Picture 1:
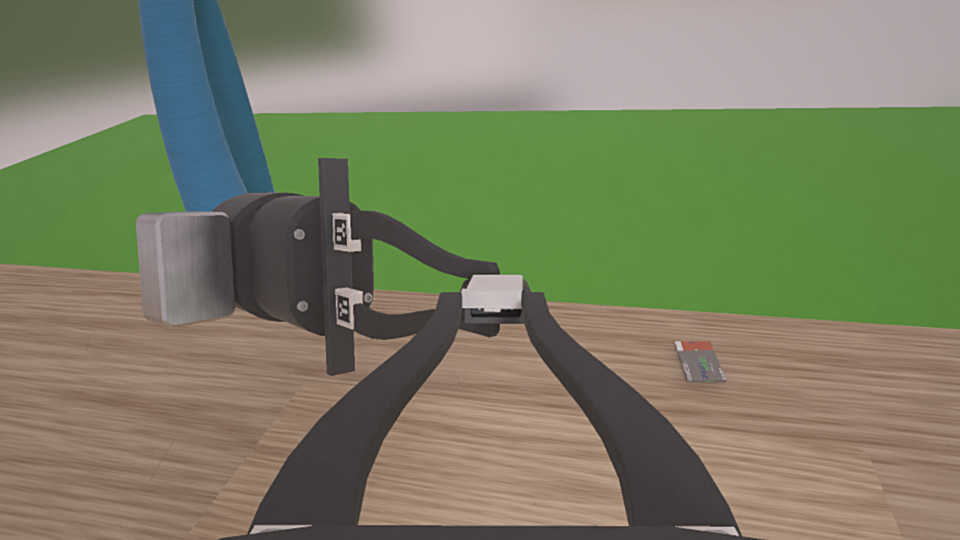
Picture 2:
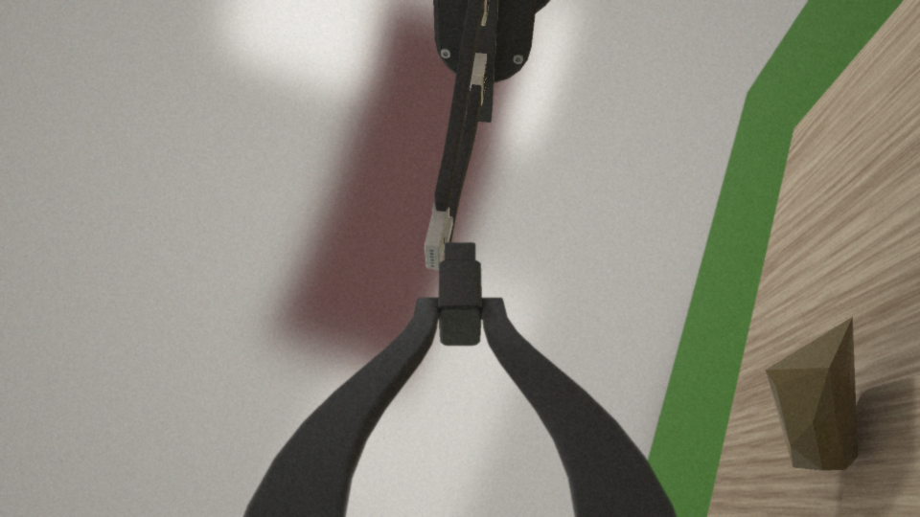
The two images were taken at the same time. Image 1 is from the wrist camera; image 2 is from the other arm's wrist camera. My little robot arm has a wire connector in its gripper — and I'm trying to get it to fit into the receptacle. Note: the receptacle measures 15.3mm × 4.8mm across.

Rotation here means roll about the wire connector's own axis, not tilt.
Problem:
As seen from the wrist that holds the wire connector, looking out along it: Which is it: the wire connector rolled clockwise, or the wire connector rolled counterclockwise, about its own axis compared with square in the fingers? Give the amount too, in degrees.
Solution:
Counterclockwise, 2.1°

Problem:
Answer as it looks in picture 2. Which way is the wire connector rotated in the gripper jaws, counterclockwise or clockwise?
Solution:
Clockwise
